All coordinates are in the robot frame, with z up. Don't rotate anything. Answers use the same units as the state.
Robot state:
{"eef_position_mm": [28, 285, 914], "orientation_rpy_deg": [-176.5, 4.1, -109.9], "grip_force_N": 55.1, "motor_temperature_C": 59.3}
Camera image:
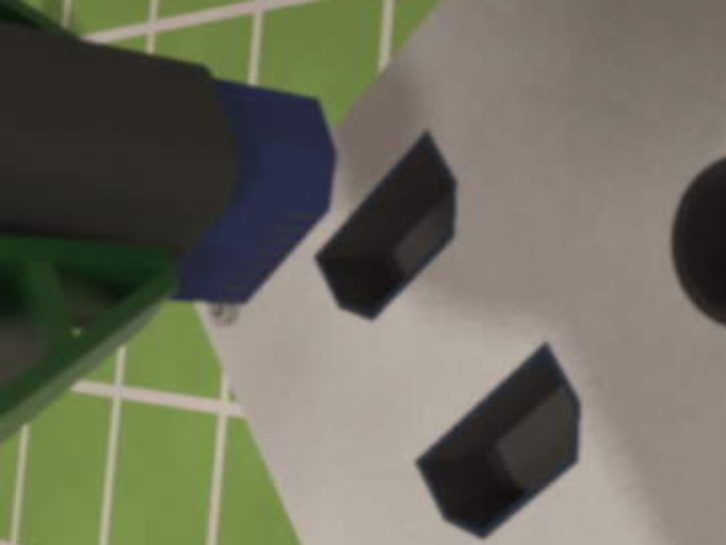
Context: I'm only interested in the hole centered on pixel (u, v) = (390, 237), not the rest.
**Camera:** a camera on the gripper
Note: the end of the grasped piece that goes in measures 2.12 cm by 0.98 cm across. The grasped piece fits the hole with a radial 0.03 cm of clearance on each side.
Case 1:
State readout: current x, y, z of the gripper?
[28, 285, 914]

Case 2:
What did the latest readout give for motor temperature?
59.3 C

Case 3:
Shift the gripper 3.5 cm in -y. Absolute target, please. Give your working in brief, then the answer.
Now at [28, 285, 914]
Move by [0, -35, 0]
x: 28 + 0 = 28
y: 285 - 35 = 250
z: 914 + 0 = 914
Final answer: [28, 250, 914]
